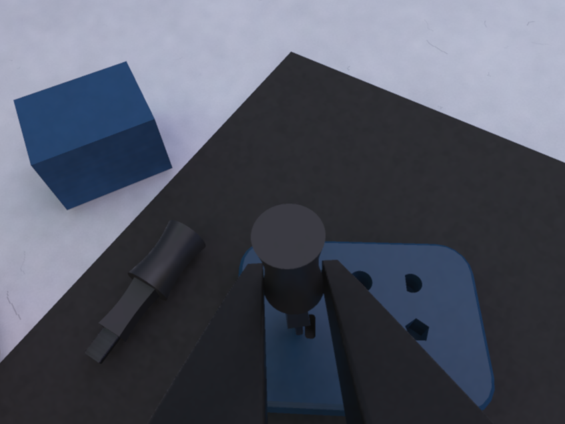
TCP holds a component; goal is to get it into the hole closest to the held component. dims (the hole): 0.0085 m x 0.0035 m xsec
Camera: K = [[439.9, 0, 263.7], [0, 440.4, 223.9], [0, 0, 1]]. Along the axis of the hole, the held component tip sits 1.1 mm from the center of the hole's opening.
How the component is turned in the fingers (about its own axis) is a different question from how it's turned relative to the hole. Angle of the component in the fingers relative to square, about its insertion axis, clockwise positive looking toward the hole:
-5°

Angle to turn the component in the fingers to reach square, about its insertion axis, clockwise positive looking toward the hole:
+5°

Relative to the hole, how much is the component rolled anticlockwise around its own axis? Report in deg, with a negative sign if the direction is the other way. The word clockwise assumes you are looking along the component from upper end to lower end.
10

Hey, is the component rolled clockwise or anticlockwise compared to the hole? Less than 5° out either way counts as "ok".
anticlockwise

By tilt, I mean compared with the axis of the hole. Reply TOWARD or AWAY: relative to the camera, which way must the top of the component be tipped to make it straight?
TOWARD

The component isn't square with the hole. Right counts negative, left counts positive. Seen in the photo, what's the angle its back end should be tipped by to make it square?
-4°

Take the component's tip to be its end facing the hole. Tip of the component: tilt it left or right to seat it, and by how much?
Left by 4°

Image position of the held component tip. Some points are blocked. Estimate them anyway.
(298, 324)

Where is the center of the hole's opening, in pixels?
(310, 326)

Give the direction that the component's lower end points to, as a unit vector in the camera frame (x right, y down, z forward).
[0.11, 0.56, 0.82]

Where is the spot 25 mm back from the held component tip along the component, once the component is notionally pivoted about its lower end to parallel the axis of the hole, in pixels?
(300, 298)

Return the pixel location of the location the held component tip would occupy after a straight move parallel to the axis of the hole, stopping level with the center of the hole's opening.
(298, 325)

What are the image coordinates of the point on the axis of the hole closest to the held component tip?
(310, 325)

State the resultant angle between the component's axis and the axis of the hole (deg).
5
